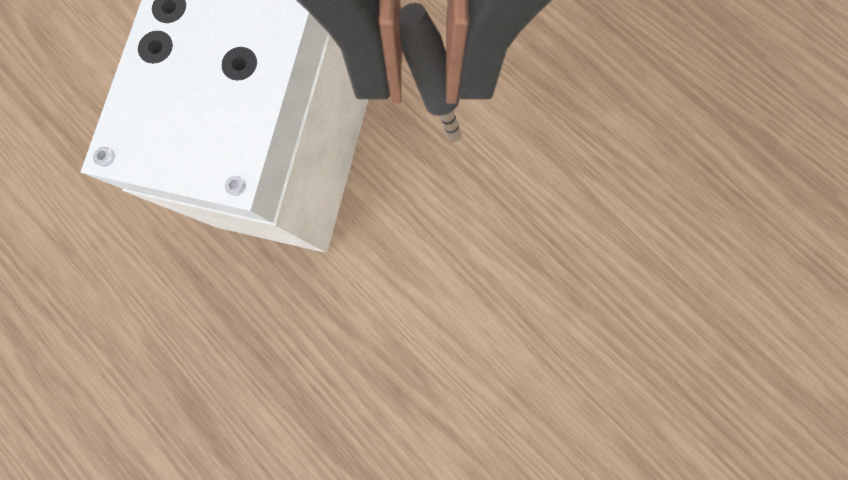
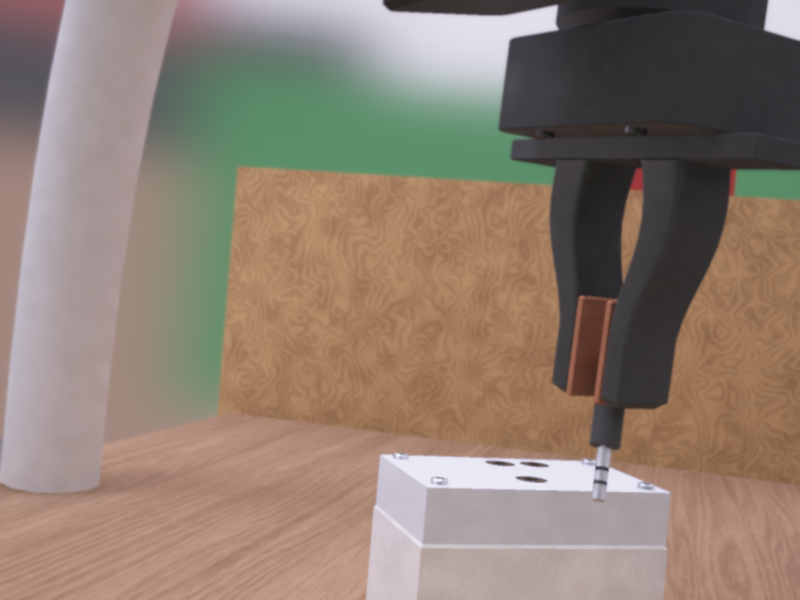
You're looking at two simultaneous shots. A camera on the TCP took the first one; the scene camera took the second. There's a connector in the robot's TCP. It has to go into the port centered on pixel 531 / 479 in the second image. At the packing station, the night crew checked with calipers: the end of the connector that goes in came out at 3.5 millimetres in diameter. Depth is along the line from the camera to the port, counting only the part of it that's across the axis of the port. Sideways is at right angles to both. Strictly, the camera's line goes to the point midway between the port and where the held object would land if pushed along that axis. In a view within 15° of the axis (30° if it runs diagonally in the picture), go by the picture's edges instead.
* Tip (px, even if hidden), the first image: [455, 137]
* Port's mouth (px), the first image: [239, 63]
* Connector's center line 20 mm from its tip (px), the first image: [435, 82]
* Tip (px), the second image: [598, 501]
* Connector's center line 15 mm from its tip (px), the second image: [605, 442]
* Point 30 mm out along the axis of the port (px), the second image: [539, 383]
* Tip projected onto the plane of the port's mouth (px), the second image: [595, 532]
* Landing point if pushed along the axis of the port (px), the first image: [454, 148]

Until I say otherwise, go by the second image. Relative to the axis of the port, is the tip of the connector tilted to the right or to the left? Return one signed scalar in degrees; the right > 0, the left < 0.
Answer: -2

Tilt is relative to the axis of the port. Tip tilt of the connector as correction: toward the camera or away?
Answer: As correction, the tip should be tilted 18° away from the camera.

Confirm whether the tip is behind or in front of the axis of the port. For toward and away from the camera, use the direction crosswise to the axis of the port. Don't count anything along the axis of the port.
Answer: In front

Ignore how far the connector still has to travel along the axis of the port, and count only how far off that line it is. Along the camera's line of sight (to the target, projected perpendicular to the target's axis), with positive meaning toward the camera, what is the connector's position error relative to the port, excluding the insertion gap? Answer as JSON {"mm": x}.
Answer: {"mm": 62.0}
